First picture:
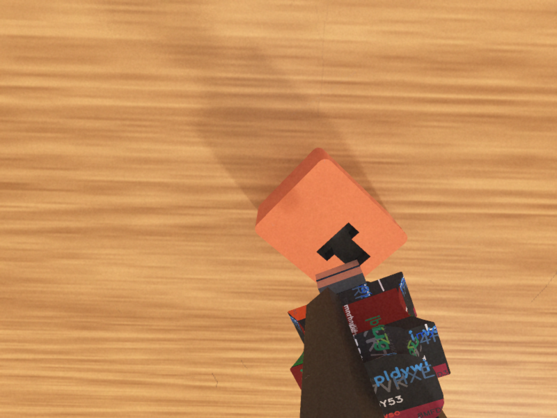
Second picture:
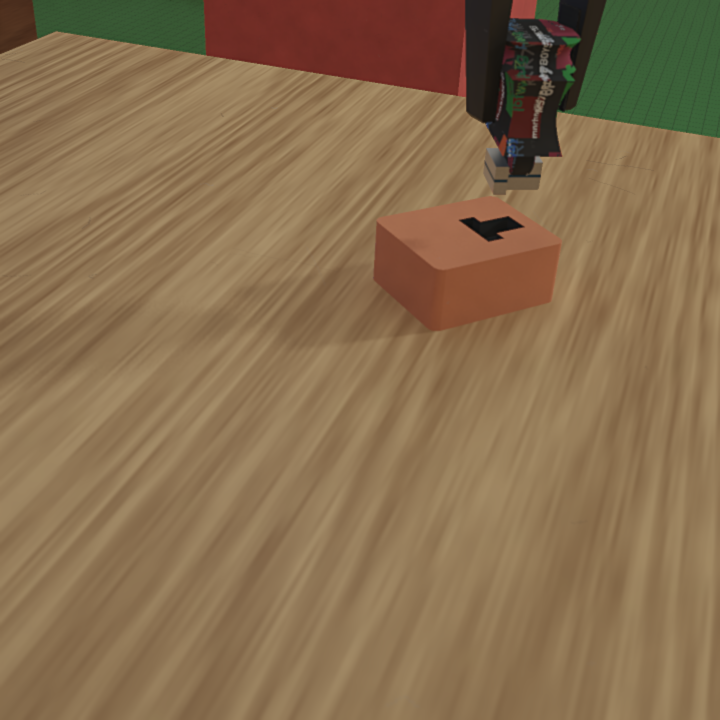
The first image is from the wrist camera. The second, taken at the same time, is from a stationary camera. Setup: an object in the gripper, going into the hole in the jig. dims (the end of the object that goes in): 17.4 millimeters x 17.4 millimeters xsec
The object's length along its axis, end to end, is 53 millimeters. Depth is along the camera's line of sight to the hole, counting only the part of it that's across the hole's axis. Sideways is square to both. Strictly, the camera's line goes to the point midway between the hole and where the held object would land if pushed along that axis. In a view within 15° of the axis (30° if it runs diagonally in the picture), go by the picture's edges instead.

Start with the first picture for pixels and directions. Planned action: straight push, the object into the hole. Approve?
No. Roll the object 24 deg counterclockwise, as seen from its back end. Move the object 6.3 mm right and 2.6 mm towards the camera. Then guide it straight in.
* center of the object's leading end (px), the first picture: (342, 283)
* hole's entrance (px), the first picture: (347, 250)
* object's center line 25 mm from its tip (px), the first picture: (356, 325)
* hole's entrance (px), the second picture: (495, 226)
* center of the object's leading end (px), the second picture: (511, 185)
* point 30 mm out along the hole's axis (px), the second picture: (505, 148)
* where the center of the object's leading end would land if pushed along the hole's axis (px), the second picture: (505, 233)
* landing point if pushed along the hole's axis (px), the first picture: (335, 260)

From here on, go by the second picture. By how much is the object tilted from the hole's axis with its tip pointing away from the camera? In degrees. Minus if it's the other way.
0
